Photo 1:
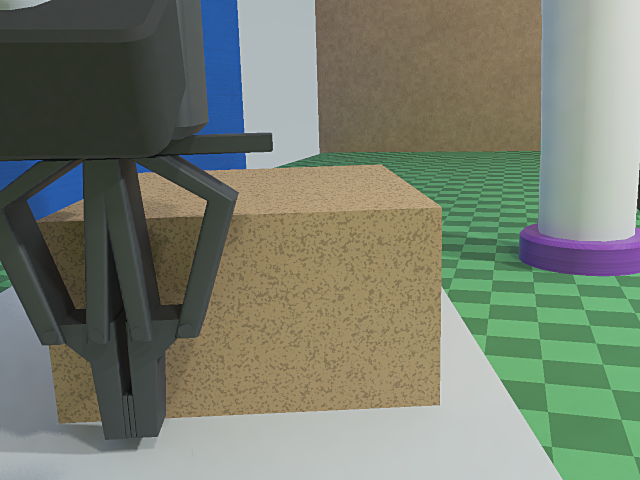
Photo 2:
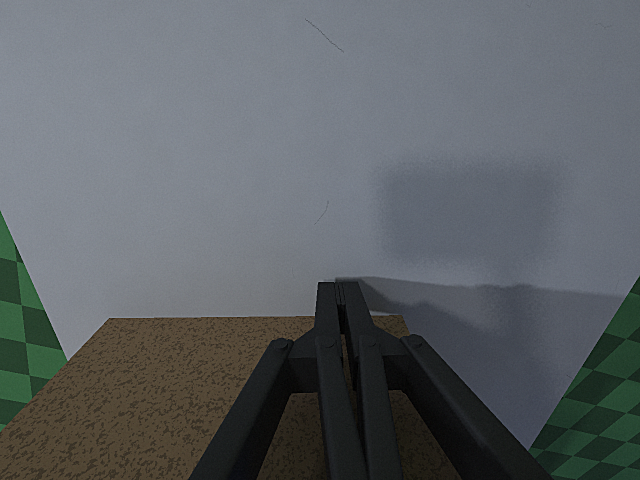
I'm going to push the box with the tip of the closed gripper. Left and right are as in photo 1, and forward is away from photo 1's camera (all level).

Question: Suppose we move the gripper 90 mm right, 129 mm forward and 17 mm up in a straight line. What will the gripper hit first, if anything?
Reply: The box
